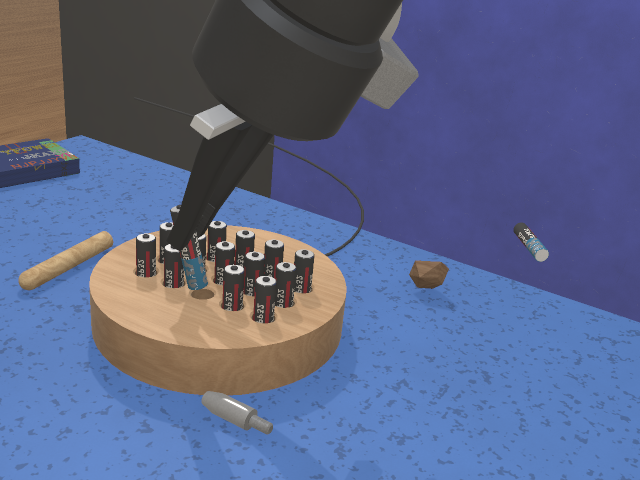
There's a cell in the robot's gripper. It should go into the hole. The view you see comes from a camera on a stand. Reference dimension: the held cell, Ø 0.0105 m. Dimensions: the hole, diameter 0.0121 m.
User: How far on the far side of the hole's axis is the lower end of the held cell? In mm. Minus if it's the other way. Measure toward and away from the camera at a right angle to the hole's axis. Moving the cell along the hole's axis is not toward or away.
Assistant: 1.1
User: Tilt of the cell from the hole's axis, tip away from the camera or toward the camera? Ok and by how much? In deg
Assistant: toward, 4 deg
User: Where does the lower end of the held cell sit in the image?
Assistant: (198, 285)
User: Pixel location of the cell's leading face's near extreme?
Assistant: (197, 290)
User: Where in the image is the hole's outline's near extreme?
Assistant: (202, 298)
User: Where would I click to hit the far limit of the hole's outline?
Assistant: (202, 287)
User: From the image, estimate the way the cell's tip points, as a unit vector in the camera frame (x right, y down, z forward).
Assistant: [0.14, 0.91, 0.39]
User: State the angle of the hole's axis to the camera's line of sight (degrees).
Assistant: 60 deg
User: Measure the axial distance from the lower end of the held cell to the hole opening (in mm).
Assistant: 3.4 mm
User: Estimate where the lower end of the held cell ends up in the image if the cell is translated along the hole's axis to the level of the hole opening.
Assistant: (198, 291)
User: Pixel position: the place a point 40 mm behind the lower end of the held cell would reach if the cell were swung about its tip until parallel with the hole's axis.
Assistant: (199, 216)
